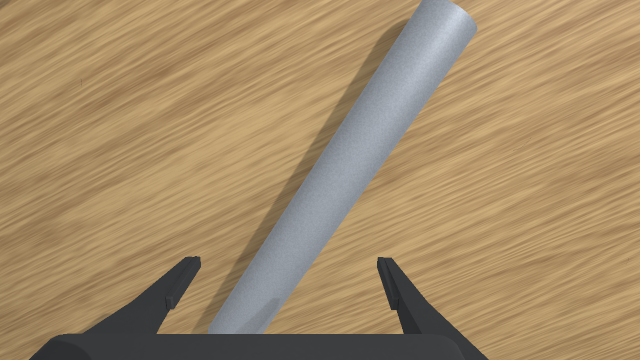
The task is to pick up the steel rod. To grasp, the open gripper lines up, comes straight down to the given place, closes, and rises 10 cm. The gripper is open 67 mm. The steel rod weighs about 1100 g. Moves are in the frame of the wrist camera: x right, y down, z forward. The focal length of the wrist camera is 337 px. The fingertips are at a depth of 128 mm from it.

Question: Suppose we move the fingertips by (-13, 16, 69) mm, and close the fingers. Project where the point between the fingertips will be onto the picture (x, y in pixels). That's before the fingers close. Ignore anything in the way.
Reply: (278, 260)

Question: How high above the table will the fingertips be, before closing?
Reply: 8 mm

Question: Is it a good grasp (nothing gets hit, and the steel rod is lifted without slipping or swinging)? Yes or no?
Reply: No

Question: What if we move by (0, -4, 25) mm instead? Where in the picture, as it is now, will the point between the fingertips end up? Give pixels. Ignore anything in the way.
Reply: (294, 239)

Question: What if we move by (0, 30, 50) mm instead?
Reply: (297, 295)

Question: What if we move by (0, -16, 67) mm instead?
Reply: (299, 205)
